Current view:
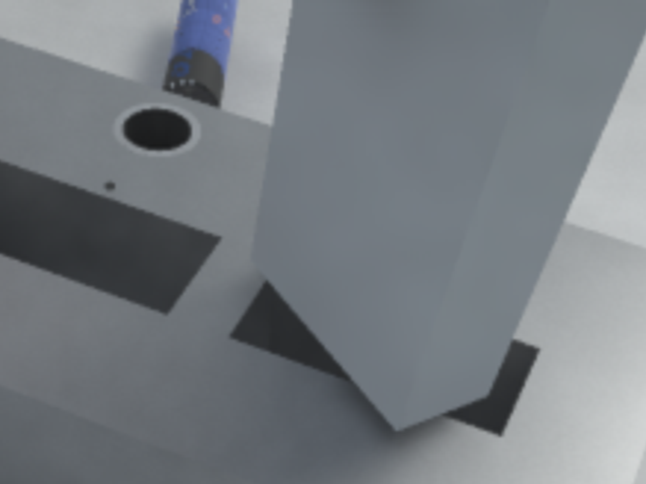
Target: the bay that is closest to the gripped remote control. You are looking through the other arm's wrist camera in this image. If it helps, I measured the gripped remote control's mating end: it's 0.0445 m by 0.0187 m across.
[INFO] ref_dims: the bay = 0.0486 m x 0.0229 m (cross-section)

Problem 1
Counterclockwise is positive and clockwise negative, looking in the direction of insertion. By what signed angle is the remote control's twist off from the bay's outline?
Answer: -35°
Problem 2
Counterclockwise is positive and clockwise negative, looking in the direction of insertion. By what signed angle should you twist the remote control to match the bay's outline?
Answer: +35°
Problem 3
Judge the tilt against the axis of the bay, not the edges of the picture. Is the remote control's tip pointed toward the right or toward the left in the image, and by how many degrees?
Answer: Toward the left, 3°
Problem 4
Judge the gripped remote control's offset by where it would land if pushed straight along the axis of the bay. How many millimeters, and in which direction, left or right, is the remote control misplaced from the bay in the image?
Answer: 4.1 mm, left
